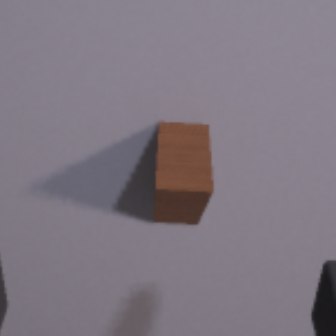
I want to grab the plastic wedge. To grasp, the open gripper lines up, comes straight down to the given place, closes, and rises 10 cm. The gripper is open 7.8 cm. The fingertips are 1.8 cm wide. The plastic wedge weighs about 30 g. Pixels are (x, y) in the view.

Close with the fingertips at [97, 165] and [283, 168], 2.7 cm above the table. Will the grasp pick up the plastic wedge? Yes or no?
Yes
